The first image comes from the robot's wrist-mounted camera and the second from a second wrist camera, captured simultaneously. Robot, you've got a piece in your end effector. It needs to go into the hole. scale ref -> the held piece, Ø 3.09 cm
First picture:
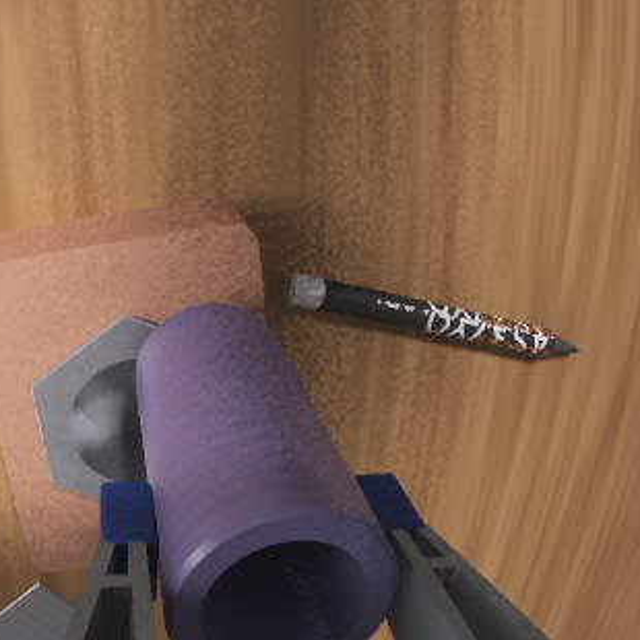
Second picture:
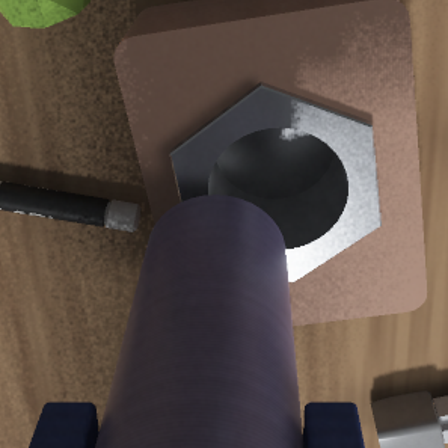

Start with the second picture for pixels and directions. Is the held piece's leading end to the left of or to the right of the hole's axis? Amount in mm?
Left, 13.6 mm

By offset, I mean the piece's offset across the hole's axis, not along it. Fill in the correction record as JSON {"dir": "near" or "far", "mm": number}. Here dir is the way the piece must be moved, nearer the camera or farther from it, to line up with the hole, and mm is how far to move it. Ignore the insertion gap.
{"dir": "near", "mm": 13.7}

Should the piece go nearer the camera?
Yes
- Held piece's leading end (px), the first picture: (210, 374)
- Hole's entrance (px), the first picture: (141, 424)
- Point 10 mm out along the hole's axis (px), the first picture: (144, 447)
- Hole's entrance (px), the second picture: (278, 191)
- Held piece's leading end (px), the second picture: (216, 254)
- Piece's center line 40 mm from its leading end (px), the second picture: (204, 409)
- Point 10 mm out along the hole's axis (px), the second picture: (280, 217)
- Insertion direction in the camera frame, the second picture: [0.00, -0.36, 0.93]
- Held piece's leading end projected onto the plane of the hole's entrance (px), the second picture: (217, 243)
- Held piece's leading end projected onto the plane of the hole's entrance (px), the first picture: (207, 365)
